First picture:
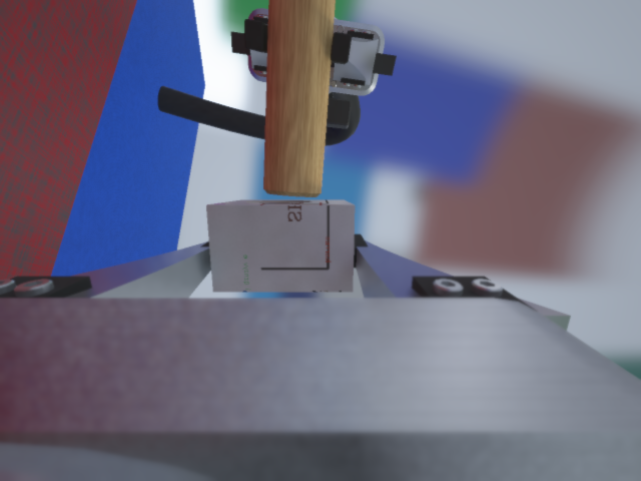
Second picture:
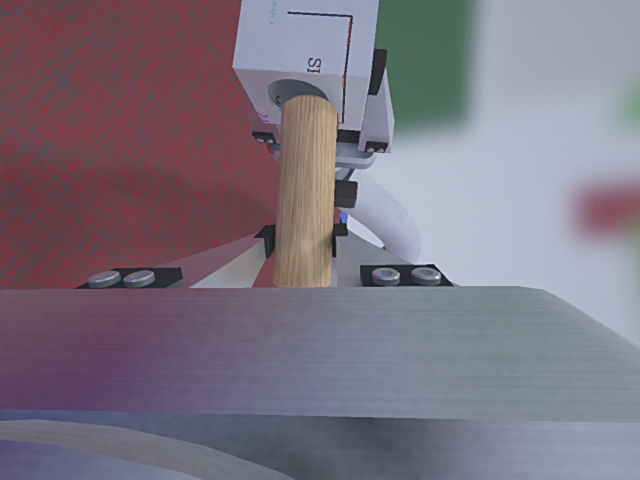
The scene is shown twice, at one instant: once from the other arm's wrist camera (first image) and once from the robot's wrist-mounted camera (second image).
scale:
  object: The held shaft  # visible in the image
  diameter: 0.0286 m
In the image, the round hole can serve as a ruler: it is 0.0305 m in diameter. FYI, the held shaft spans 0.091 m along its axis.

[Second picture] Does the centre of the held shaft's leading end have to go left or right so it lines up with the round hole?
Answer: left
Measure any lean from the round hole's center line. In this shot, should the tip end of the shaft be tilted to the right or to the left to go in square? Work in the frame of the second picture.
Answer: It should be tilted to the right.
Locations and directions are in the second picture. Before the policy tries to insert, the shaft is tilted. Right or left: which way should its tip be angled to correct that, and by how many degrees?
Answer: Right, 4 degrees
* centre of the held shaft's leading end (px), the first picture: (292, 195)
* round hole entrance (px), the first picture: (279, 201)
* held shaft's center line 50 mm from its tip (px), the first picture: (298, 85)
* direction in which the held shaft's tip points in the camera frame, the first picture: [-0.07, 0.98, 0.21]
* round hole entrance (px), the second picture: (297, 100)
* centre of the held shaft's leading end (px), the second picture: (309, 108)
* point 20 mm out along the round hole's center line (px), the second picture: (292, 137)
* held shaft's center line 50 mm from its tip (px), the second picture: (305, 204)
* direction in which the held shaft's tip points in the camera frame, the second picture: [0.04, -1.00, 0.05]
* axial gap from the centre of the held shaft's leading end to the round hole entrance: 3 mm
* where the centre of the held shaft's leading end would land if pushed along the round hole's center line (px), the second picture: (310, 102)
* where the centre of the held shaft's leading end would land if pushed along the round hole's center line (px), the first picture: (292, 201)
